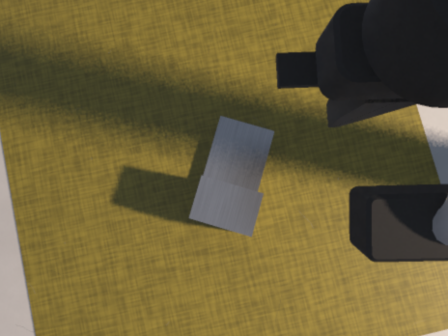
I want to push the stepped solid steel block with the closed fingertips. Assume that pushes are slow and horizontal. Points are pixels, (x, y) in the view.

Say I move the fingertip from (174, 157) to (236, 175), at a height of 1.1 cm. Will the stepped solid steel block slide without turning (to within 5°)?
No.
